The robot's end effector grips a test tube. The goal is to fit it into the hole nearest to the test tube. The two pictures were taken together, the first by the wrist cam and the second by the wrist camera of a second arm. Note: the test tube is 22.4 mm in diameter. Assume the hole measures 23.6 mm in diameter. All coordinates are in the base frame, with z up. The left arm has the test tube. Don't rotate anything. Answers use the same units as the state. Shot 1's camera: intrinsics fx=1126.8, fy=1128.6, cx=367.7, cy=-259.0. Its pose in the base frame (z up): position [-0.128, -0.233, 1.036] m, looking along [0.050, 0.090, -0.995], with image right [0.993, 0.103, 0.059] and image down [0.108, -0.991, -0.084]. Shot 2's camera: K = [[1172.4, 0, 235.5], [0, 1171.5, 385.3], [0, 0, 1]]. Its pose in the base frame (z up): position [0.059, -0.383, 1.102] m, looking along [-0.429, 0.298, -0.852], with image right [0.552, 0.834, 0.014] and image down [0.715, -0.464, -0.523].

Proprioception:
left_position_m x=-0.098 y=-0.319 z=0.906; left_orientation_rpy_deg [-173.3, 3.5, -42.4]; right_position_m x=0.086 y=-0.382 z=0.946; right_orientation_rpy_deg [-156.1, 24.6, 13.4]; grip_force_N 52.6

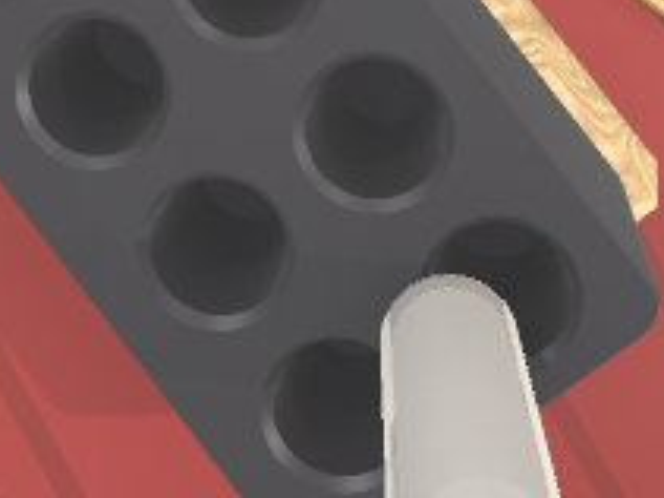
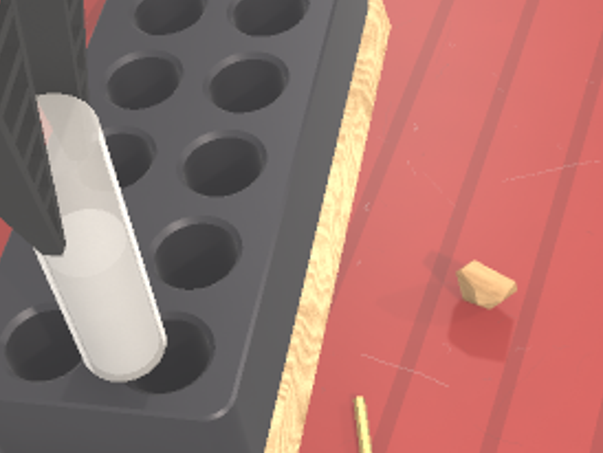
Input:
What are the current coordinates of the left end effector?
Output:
x=-0.098 y=-0.319 z=0.906
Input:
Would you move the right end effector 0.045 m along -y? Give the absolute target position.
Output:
x=0.086 y=-0.427 z=0.946
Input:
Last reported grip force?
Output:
52.6 N
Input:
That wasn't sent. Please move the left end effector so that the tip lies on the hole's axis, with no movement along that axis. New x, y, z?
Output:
x=-0.090 y=-0.312 z=0.908
